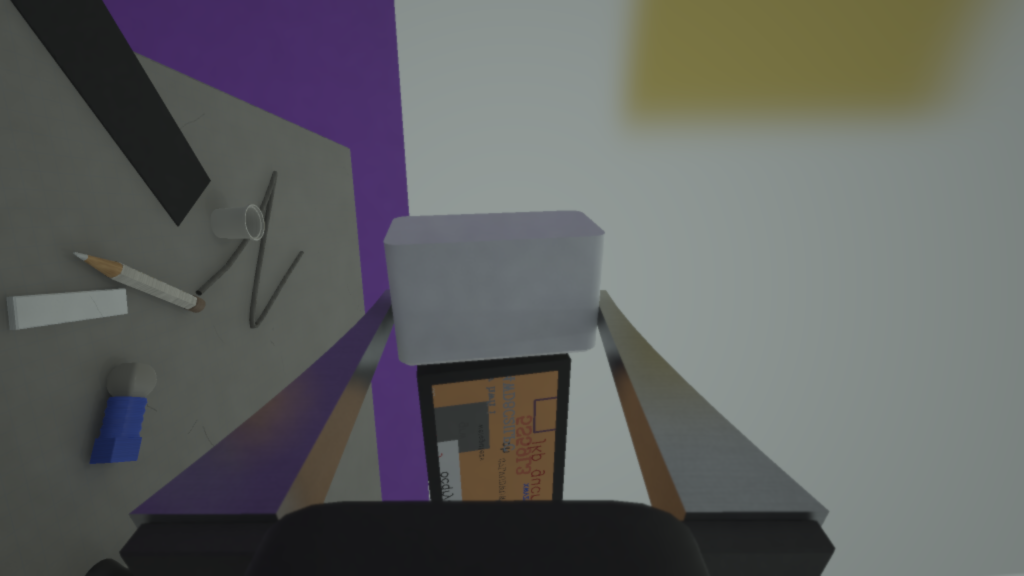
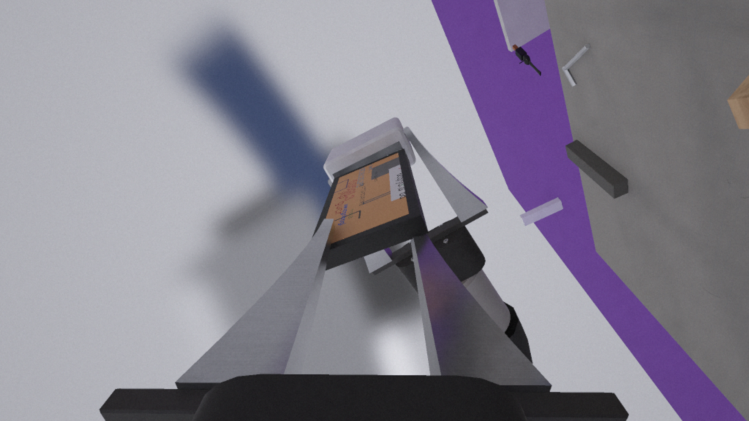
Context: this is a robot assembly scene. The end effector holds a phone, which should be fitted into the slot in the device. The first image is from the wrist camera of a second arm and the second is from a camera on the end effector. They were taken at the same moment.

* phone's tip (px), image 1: [494, 359]
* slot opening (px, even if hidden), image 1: [497, 336]
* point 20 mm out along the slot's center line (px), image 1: [498, 378]
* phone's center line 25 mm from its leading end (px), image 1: [495, 410]
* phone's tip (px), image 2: [371, 169]
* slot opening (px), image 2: [368, 164]
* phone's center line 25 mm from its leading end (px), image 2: [370, 180]
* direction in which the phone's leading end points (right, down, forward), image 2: [0.01, -0.44, 0.90]
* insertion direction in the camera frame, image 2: [0.01, -0.44, 0.90]
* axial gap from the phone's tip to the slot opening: 0.0090 m
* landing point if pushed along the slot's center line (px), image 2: [371, 165]
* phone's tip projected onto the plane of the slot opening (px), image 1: [493, 339]
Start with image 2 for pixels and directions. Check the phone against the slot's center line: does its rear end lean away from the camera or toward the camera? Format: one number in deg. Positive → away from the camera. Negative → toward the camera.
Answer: 0
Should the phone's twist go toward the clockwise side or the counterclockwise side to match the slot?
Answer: counterclockwise
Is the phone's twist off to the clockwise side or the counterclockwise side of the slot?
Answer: clockwise
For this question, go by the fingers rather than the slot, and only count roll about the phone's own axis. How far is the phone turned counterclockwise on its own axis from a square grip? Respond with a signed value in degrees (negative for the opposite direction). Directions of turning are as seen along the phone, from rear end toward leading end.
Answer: +24
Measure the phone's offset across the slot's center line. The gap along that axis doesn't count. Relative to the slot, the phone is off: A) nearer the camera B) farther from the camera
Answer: B
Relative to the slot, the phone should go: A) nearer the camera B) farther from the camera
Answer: A
